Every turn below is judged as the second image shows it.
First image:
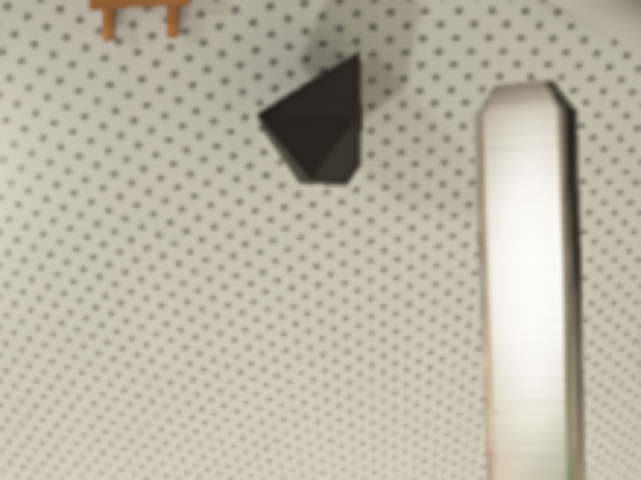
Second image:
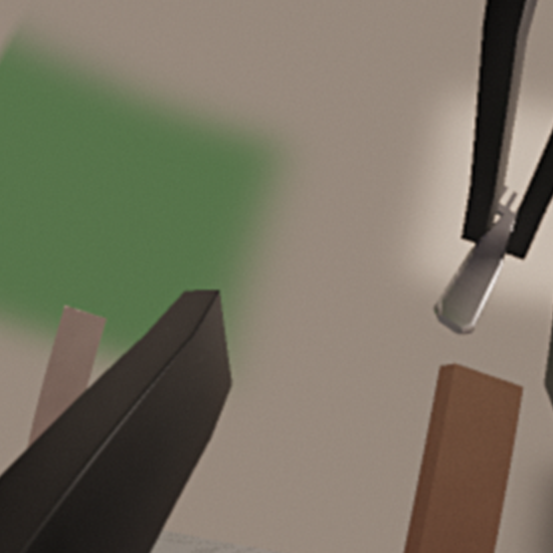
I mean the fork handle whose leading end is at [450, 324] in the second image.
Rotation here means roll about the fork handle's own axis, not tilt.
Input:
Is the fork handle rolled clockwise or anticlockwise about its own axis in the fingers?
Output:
clockwise
